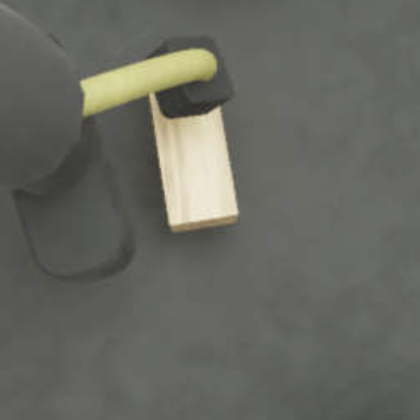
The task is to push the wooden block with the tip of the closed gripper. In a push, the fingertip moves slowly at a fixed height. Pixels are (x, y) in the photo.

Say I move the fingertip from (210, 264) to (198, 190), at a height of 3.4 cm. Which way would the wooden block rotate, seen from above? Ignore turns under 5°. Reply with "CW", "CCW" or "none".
none
